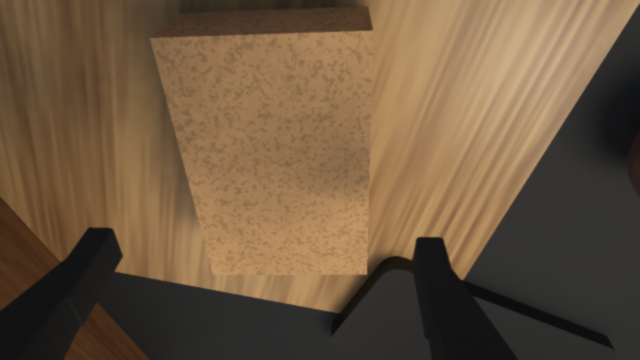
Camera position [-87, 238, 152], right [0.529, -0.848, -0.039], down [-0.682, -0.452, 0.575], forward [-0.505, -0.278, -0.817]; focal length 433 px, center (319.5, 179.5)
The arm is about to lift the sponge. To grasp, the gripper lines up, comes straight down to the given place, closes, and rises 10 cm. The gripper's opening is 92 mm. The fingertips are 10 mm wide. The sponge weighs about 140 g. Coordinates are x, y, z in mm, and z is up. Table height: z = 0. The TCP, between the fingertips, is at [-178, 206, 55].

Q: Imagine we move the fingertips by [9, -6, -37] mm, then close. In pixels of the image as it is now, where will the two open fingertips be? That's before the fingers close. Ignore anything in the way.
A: [181, 166] and [427, 172]

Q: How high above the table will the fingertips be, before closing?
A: 18 mm

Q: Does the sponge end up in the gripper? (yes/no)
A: yes
